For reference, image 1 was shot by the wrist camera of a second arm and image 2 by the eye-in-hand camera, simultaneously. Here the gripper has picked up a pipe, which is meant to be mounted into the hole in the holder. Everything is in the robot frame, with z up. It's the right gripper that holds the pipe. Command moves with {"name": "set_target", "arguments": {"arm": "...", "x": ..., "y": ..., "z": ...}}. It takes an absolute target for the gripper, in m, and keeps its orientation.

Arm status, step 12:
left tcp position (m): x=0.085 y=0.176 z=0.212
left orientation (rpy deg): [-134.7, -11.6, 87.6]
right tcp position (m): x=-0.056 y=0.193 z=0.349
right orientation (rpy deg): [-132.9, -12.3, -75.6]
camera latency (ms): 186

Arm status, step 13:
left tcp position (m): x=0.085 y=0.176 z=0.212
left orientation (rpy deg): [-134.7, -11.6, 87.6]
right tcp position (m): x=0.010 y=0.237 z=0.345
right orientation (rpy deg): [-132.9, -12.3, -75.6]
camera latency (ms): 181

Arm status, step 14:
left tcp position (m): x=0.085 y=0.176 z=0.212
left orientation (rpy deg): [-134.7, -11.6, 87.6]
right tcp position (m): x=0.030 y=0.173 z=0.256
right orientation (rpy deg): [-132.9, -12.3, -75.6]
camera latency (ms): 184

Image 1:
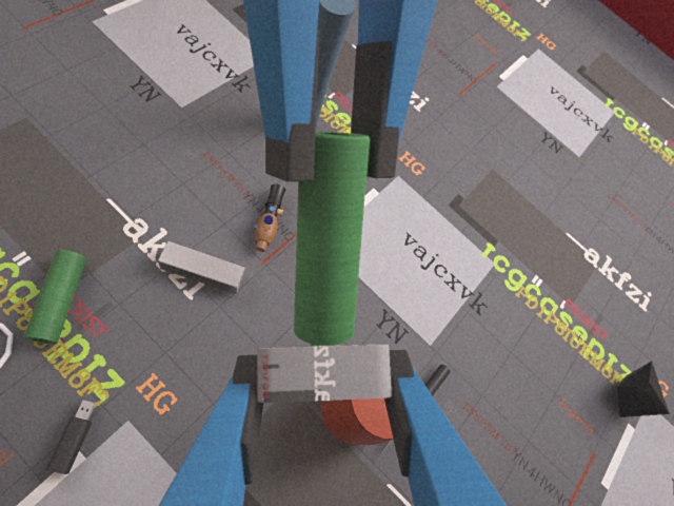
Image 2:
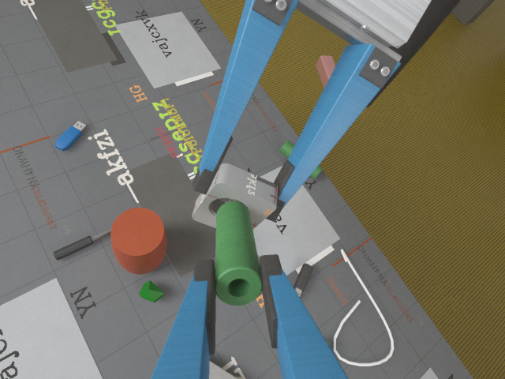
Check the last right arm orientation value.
[-132.9, -12.3, -75.6]

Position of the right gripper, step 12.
x=-0.056 y=0.193 z=0.349

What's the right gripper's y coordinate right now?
0.173 m
